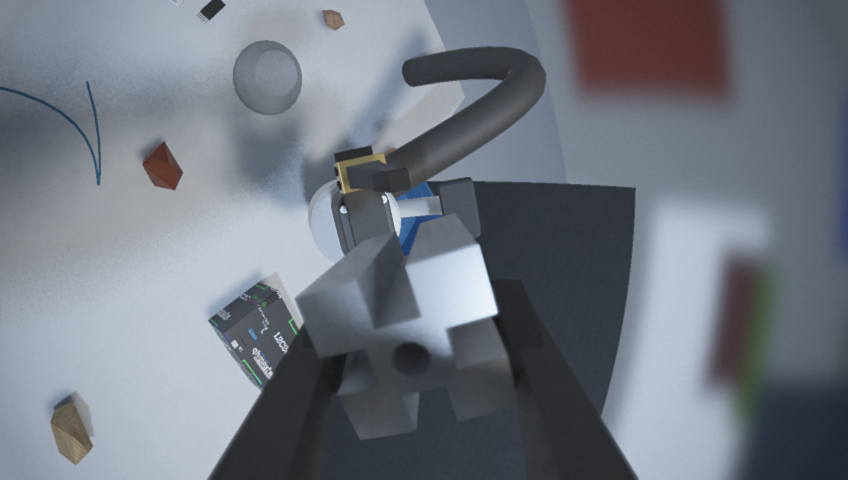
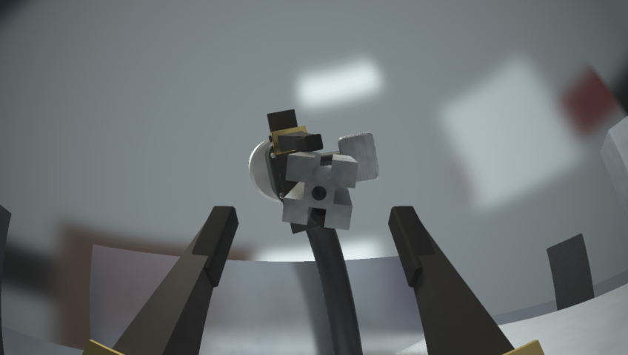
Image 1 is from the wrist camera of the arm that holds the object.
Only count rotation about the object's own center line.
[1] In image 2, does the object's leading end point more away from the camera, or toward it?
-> Toward

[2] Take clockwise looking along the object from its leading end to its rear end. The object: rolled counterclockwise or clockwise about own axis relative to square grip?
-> Clockwise

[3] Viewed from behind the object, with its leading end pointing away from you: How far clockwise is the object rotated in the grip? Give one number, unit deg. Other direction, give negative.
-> -17
